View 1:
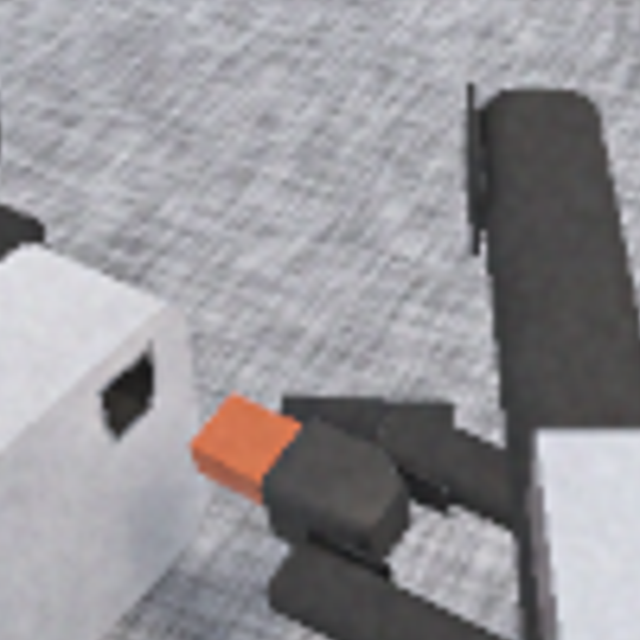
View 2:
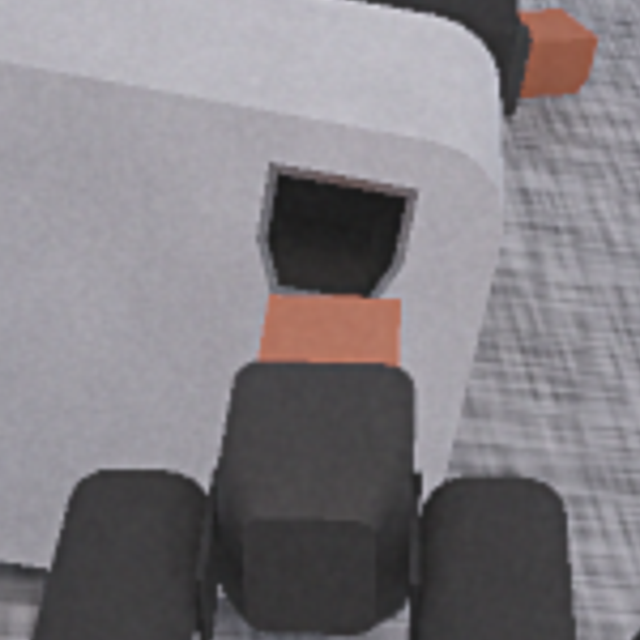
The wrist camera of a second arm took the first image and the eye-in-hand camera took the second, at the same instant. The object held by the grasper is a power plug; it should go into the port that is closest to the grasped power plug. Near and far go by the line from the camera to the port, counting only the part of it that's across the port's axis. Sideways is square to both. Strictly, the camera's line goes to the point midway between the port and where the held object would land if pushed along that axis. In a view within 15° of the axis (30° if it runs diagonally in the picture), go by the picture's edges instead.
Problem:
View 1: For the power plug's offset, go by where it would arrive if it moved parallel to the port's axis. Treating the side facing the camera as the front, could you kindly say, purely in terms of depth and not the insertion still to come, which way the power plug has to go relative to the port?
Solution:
Toward the front
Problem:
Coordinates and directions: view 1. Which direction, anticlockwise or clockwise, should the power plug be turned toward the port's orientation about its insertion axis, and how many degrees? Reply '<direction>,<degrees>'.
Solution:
clockwise,10
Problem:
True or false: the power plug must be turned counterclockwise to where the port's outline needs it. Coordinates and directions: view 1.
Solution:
False
